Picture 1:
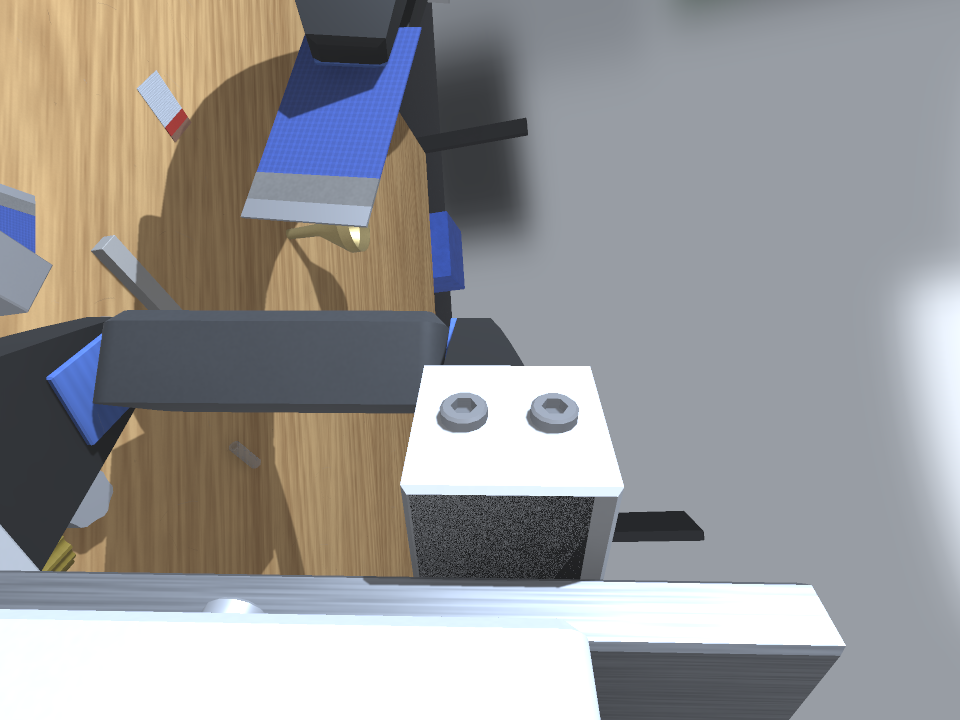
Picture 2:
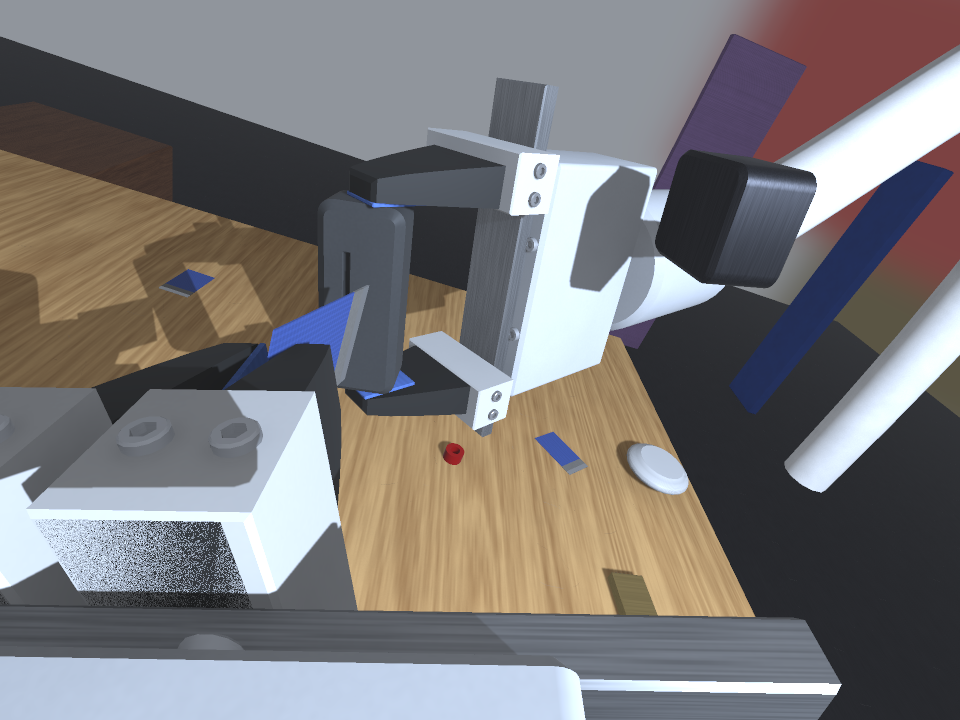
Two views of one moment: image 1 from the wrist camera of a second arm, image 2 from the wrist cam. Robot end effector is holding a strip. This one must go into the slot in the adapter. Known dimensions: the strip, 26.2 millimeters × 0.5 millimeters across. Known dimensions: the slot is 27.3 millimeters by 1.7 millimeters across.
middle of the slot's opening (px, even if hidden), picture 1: (315, 327)
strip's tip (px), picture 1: (302, 221)
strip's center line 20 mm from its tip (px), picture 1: (330, 132)
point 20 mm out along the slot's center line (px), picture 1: (321, 231)
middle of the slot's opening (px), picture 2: (345, 299)
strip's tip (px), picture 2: (355, 333)
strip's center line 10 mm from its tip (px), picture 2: (340, 343)
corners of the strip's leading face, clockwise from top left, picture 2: (366, 287), (368, 287), (345, 377), (343, 376)
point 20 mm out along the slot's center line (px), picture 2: (322, 328)
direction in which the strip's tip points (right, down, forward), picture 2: [0.11, -0.30, 0.95]
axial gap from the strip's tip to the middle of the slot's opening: 18.3 mm
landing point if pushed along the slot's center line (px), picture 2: (372, 306)
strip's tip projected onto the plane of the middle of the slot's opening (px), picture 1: (295, 317)
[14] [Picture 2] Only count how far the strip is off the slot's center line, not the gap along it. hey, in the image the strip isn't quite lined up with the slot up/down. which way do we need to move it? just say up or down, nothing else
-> up
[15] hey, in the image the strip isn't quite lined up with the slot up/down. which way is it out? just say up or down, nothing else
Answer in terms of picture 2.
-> down
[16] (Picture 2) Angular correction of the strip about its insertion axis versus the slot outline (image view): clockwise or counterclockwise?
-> counterclockwise
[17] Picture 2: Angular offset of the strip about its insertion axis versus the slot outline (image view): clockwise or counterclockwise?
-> clockwise
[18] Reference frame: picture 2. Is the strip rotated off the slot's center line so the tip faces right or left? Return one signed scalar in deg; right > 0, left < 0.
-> 4
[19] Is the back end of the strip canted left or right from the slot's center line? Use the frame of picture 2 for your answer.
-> left
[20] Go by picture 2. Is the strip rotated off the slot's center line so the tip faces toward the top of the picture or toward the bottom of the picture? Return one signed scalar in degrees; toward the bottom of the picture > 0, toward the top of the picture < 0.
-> 11
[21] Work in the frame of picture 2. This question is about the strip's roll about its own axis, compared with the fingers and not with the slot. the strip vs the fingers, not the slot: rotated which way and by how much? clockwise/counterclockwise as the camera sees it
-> clockwise, 18°
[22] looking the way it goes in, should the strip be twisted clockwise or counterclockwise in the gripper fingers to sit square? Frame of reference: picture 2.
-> counterclockwise
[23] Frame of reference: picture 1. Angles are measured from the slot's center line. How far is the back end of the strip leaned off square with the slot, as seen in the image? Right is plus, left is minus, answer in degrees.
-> 11°
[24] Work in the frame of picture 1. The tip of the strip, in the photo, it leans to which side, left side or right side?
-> left
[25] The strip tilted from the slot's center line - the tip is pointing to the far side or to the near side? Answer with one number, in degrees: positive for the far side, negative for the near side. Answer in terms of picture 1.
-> -1
